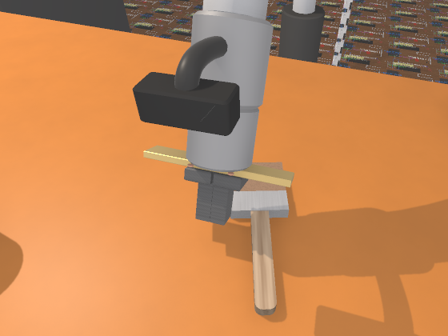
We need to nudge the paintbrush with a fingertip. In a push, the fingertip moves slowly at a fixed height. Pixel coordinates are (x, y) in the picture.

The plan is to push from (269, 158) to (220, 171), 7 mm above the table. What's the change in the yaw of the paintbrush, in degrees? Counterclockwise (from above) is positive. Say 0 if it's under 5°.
12
